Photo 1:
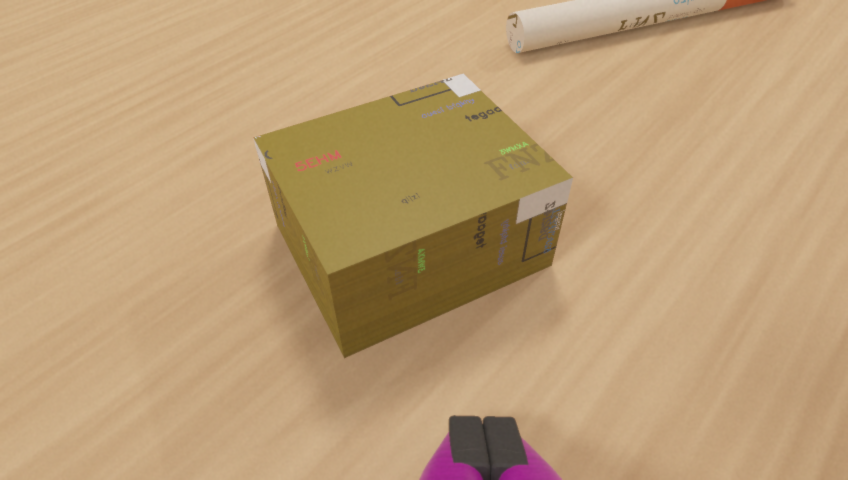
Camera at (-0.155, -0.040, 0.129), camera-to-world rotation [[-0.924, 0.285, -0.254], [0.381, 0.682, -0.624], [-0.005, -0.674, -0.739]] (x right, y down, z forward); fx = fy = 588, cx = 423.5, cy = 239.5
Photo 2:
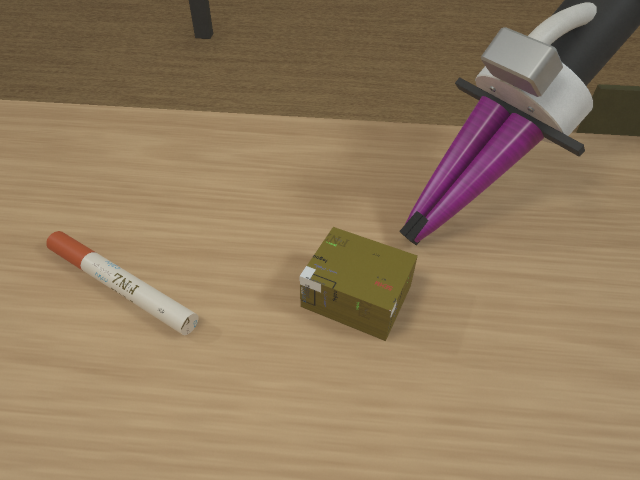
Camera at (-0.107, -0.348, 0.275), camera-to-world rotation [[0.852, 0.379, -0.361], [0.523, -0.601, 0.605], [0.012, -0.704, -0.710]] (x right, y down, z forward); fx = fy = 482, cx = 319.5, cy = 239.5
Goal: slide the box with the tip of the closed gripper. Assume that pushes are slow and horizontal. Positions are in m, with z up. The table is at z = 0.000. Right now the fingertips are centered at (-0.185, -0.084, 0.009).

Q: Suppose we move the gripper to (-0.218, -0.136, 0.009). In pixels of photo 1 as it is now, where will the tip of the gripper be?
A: (505, 232)

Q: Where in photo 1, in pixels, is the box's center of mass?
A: (408, 204)

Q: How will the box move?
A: It slides, and turns counterclockwise by about 25° (seen from above).

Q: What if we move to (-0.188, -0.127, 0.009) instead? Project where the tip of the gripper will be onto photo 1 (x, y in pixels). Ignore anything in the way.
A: (416, 288)
